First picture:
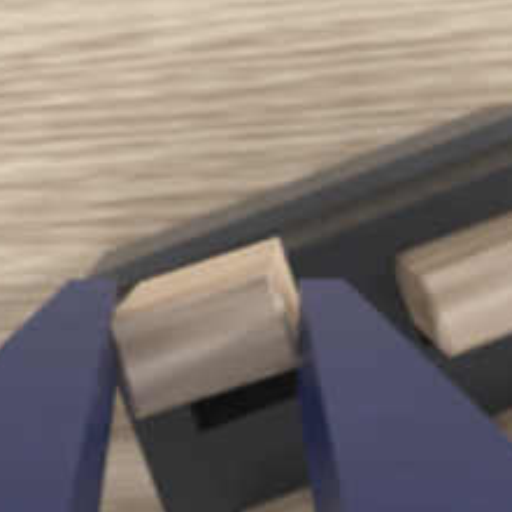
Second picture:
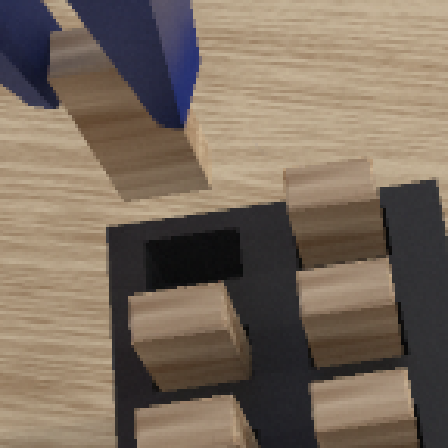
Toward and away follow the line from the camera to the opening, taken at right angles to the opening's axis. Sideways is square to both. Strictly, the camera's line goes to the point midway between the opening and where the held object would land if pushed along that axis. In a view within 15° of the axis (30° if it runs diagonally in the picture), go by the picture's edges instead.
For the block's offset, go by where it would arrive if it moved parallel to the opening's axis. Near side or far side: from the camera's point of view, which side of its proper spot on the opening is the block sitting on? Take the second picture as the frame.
Far side

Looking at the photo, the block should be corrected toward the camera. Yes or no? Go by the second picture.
Yes

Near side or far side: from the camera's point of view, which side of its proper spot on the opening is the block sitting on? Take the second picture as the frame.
Far side

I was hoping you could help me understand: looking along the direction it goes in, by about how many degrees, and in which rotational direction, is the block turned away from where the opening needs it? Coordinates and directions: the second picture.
2° clockwise

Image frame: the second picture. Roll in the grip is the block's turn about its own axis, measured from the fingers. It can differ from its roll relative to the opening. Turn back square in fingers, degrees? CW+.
+19°

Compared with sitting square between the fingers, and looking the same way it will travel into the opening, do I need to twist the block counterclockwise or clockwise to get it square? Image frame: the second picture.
clockwise

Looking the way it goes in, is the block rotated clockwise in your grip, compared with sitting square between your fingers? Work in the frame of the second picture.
No

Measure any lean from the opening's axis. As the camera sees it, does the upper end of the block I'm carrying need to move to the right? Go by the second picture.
Yes
